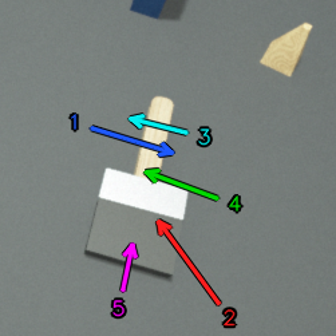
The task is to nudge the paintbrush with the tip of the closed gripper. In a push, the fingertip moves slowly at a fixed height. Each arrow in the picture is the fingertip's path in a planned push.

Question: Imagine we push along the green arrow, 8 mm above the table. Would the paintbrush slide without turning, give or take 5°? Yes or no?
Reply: No
